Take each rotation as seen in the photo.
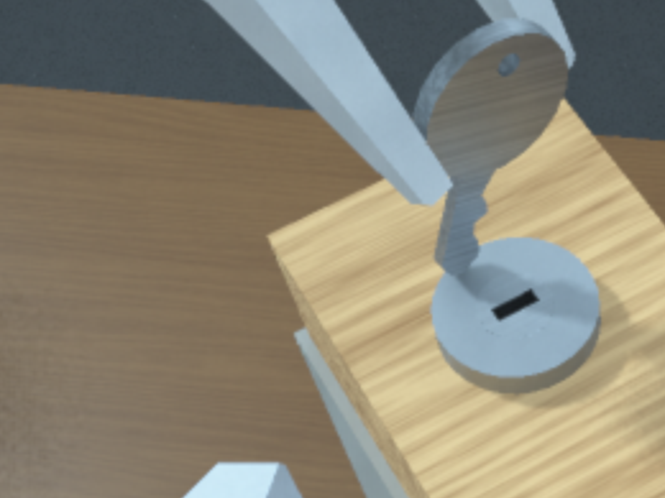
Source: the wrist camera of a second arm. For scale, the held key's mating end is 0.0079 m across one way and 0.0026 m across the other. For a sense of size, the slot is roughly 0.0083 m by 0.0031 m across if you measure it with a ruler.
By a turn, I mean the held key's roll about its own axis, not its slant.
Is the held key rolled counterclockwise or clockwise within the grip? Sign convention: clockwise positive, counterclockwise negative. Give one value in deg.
16
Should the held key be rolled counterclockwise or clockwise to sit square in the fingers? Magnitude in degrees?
16° counterclockwise
